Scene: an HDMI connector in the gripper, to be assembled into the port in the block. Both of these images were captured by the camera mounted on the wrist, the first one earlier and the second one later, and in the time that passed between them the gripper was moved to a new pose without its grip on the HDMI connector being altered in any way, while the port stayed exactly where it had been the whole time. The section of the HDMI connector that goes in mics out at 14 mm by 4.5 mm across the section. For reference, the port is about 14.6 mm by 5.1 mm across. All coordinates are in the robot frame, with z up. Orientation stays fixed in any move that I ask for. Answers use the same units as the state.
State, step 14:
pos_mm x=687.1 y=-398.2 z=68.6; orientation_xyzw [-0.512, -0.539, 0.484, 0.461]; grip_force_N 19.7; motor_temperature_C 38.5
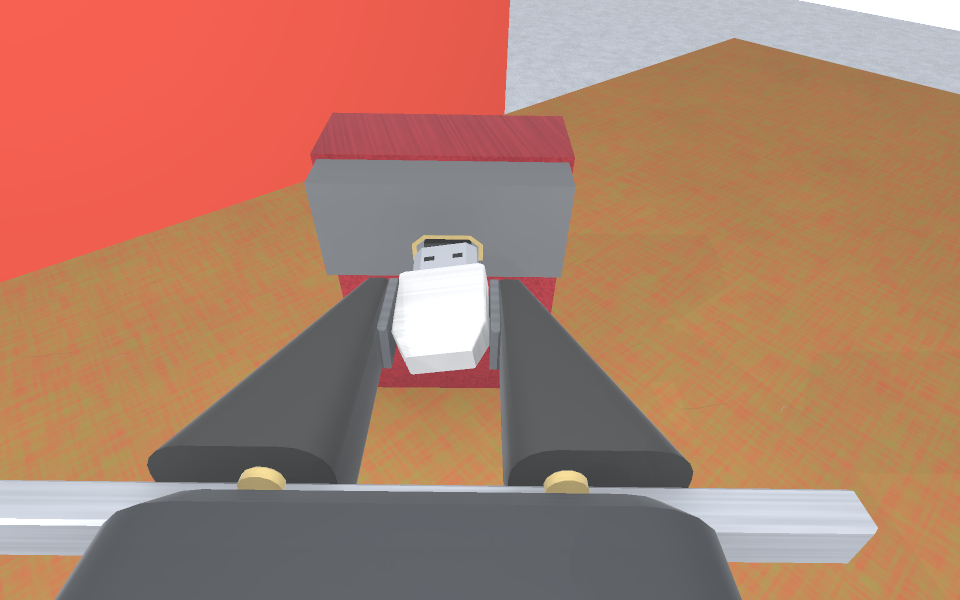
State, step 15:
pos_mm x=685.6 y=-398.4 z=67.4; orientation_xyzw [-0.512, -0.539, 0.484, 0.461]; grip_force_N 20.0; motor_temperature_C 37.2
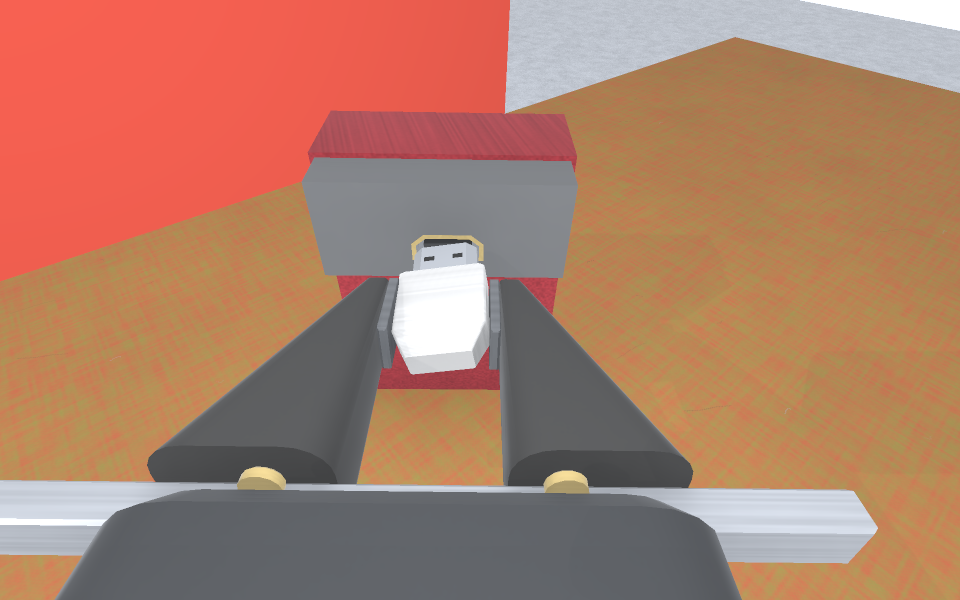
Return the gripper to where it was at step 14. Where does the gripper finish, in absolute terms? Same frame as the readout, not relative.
x=687.1 y=-398.2 z=68.6
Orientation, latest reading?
[-0.512, -0.539, 0.484, 0.461]
